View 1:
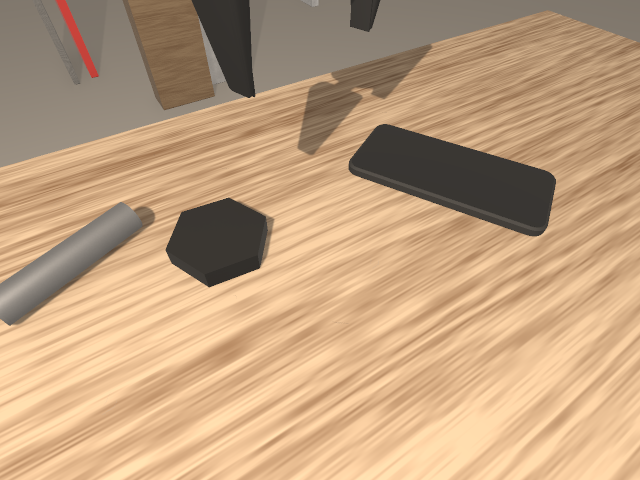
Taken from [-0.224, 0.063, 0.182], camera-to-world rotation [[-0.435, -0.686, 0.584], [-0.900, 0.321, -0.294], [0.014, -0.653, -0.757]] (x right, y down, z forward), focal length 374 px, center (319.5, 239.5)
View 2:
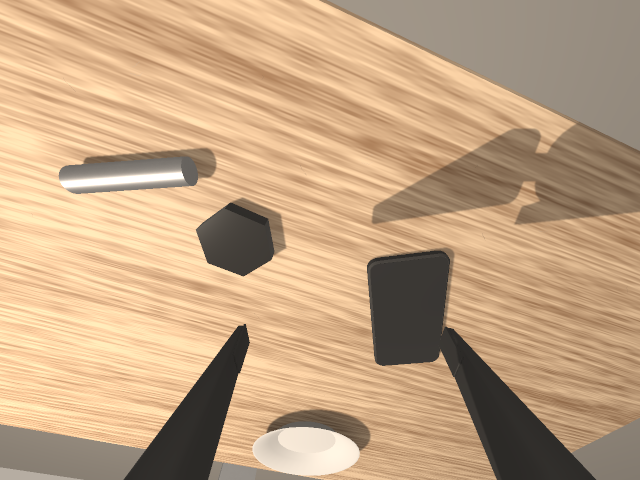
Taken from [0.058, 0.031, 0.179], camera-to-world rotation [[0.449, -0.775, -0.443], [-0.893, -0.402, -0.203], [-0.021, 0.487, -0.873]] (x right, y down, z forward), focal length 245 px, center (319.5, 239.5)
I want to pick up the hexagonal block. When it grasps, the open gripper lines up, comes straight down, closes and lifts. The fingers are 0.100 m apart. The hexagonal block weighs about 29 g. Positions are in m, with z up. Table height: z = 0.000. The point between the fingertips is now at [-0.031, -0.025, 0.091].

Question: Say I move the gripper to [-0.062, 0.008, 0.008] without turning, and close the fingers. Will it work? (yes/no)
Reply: no
